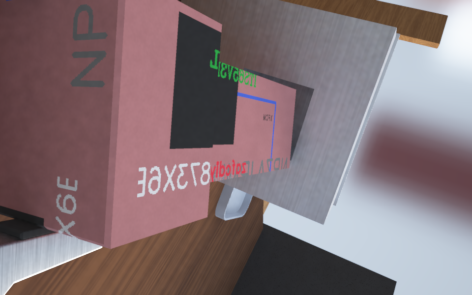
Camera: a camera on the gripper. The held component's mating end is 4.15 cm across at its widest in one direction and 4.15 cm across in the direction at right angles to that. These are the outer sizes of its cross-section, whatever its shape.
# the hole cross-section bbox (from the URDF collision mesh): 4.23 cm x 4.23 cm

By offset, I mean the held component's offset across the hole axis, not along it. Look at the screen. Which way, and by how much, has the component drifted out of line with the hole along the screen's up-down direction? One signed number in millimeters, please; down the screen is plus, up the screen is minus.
+4.9 mm
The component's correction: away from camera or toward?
Toward the camera.
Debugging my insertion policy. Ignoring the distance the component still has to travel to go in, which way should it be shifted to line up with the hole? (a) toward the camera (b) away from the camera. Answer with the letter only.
a
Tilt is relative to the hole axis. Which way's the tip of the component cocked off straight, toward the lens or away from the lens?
Toward
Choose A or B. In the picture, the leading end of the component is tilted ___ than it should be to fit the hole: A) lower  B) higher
A
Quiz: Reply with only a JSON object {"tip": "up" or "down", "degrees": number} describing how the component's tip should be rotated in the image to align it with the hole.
{"tip": "up", "degrees": 10}
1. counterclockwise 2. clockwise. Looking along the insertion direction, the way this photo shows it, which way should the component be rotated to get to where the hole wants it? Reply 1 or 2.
2
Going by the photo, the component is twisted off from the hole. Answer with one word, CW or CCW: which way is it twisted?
CCW
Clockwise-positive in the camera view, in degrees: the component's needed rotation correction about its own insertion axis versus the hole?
15°
